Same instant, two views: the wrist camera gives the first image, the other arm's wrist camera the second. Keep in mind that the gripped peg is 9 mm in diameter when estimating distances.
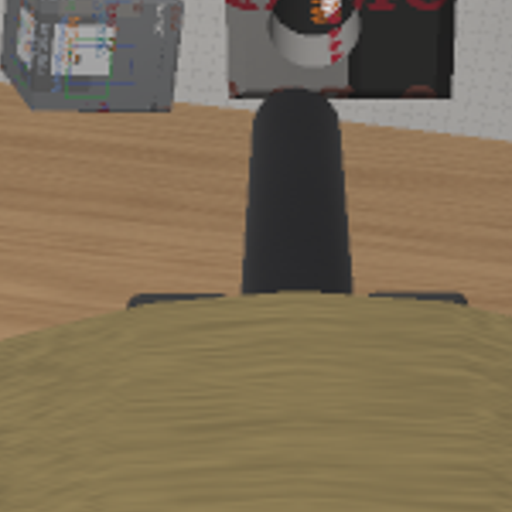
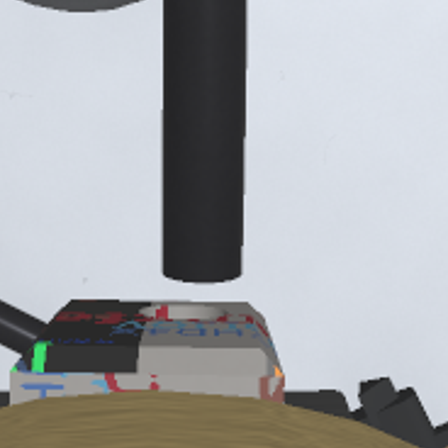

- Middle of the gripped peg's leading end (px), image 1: (296, 129)
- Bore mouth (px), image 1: (314, 25)
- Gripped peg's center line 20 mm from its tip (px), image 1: (296, 209)
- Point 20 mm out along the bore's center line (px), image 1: (317, 120)
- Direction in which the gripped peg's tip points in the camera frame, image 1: [-0.01, -0.40, 0.92]
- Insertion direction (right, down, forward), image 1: [-0.01, -0.52, 0.85]
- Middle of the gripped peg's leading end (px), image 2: (201, 272)
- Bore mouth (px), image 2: (183, 311)
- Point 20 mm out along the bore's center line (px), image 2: (186, 115)
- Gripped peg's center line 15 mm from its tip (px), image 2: (203, 138)
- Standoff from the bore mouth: 3 mm
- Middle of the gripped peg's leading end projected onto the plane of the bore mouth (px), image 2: (201, 297)
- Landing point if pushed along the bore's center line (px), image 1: (296, 116)
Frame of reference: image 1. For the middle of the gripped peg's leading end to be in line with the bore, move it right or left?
Right
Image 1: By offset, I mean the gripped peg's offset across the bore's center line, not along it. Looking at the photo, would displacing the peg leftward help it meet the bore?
No
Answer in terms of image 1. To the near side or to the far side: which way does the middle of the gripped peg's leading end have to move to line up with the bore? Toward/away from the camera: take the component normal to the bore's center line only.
Near side
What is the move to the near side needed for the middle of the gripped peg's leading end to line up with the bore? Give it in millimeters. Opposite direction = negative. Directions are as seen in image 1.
10
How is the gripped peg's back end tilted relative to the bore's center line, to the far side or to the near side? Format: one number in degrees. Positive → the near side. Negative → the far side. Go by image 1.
8
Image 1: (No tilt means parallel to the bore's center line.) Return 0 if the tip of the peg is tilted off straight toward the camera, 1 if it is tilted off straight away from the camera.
1
